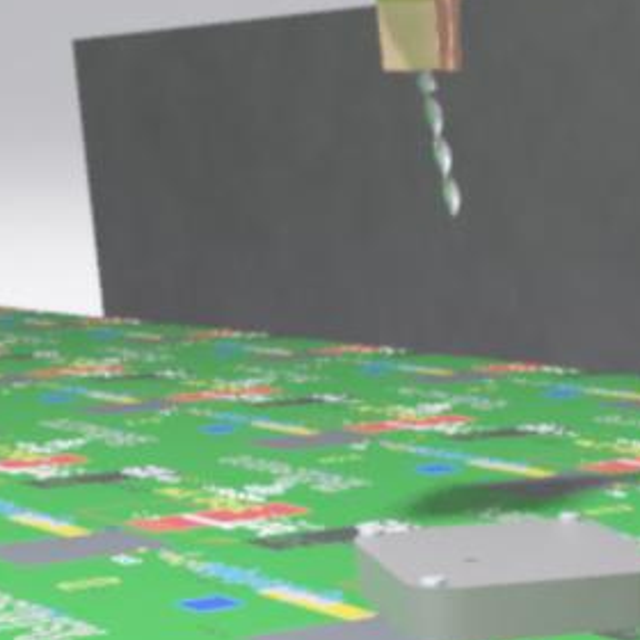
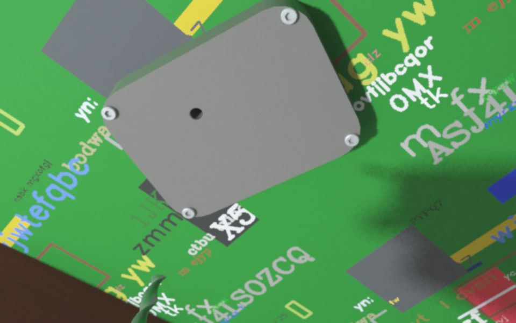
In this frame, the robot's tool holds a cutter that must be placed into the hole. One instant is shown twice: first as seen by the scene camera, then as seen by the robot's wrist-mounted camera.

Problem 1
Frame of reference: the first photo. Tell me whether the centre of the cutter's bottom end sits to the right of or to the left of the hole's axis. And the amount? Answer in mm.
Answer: right, 0.6 mm
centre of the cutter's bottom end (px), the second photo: (158, 277)
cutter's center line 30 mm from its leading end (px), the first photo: (426, 80)
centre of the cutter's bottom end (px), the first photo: (455, 214)
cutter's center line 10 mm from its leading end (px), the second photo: (146, 307)
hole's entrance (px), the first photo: (473, 559)
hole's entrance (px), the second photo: (196, 114)
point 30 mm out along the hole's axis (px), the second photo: (186, 157)
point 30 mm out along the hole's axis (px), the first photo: (466, 435)

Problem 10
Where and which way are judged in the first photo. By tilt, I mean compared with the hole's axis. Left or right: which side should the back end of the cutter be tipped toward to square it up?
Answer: Right

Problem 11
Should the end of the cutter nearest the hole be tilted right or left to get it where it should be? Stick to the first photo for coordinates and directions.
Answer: left

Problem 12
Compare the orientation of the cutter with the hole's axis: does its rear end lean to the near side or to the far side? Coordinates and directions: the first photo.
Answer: near side

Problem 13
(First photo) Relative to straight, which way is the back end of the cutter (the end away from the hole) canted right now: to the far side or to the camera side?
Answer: Camera side
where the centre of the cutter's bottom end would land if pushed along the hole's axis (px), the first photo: (476, 559)

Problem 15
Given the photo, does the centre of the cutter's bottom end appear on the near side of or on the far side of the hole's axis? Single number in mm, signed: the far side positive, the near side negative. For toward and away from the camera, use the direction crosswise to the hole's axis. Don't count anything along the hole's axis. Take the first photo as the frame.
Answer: -0.2
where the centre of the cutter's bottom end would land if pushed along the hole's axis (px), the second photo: (196, 115)
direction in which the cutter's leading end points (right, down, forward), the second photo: [0.07, -0.41, 0.91]

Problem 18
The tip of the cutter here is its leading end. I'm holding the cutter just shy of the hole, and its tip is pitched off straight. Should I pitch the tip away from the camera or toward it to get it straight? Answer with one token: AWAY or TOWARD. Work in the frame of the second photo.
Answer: TOWARD

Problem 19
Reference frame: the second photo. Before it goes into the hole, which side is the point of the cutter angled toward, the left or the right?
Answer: It's angled toward the right.
